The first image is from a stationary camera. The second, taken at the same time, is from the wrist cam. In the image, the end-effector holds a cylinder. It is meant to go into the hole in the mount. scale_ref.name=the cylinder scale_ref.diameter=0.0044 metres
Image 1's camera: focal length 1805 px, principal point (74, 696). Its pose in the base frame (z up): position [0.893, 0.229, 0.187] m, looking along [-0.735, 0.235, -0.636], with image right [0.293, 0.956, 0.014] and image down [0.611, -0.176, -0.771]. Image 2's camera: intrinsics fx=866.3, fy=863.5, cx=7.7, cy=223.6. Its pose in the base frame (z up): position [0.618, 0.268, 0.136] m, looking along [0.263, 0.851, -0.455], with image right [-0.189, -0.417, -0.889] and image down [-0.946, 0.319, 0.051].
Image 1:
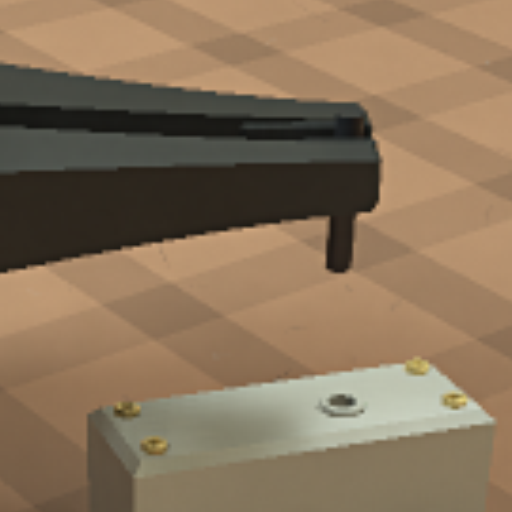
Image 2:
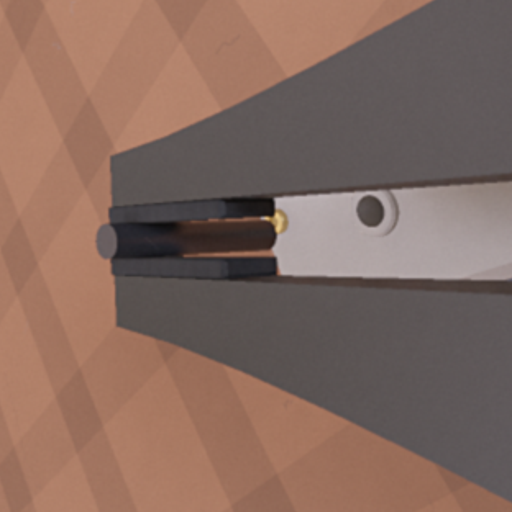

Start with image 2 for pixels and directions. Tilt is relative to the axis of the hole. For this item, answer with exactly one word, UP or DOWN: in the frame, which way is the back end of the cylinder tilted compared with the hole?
UP
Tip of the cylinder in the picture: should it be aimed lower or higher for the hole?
higher
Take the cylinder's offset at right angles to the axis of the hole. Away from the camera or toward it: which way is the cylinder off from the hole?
toward
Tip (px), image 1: (338, 266)
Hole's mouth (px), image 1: (341, 401)
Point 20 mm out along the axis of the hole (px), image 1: (350, 292)
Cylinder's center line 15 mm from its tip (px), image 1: (344, 182)
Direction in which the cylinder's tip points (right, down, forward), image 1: [0.02, 0.75, 0.66]
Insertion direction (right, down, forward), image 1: [0.01, 0.83, 0.56]
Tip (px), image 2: (265, 235)
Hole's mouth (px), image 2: (370, 211)
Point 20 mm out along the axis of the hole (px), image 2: (276, 230)
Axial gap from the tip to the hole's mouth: 24 mm
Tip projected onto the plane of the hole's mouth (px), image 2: (383, 211)
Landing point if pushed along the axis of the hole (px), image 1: (328, 401)
